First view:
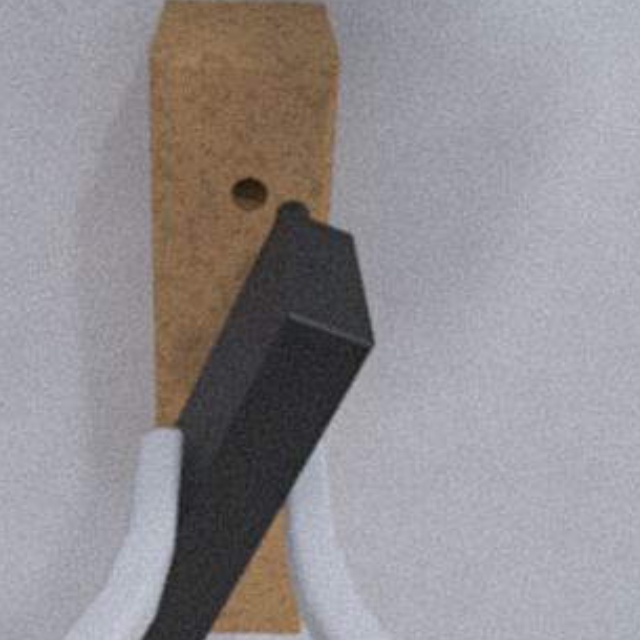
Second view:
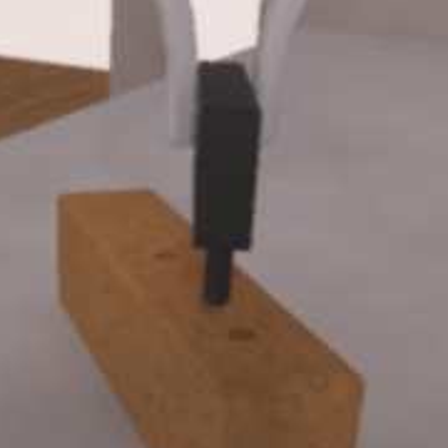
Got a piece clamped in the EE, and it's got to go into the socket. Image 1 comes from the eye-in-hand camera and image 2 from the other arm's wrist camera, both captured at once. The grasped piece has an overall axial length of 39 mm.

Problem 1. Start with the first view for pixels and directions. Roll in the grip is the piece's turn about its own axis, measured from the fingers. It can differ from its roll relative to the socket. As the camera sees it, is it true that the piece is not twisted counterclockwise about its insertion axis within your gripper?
Yes

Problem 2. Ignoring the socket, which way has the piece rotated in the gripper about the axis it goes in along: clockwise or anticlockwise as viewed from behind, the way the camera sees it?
clockwise

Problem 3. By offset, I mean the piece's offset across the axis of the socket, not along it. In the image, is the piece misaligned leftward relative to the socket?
Yes

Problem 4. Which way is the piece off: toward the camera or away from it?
Toward the camera, 2.6 mm.

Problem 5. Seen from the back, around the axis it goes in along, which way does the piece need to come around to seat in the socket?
Counterclockwise

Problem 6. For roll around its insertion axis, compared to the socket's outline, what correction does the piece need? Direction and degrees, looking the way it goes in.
Counterclockwise 21°

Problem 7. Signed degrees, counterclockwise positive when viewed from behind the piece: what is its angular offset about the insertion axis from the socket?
-21
